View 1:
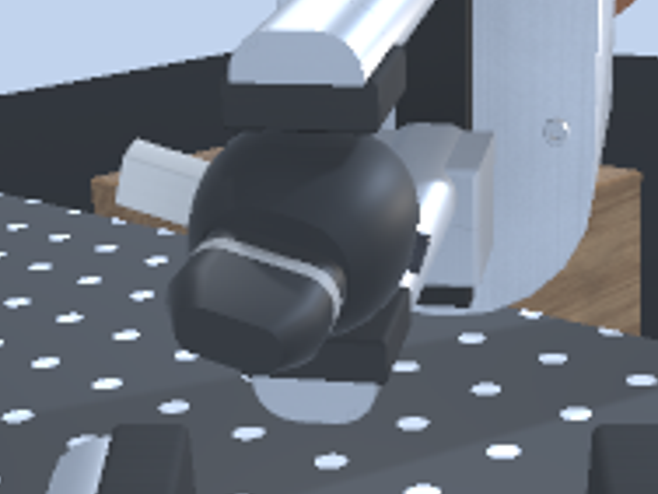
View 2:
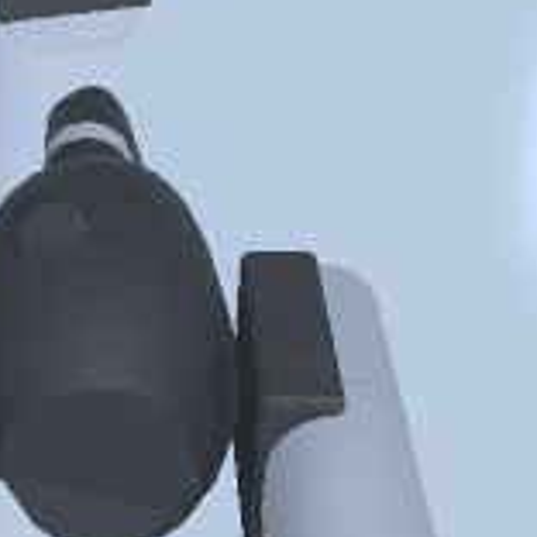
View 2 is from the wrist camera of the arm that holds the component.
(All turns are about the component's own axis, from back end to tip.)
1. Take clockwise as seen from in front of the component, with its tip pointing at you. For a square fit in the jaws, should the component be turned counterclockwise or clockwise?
counterclockwise

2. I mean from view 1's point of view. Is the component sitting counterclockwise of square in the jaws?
no

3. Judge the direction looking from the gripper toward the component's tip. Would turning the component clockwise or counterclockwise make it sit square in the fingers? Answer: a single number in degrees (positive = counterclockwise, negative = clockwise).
-16
